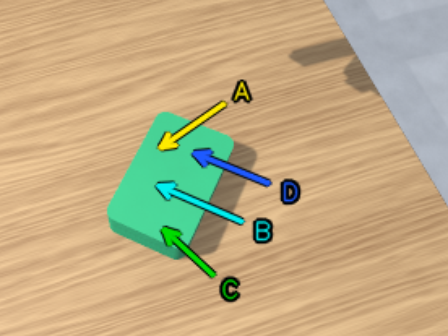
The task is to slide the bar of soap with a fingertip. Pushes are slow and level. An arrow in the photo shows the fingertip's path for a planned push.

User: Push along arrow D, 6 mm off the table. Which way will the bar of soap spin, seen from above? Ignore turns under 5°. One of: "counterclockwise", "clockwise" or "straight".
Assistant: counterclockwise

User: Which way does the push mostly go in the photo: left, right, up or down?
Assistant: left

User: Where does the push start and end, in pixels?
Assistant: From (268, 183) to (195, 153)
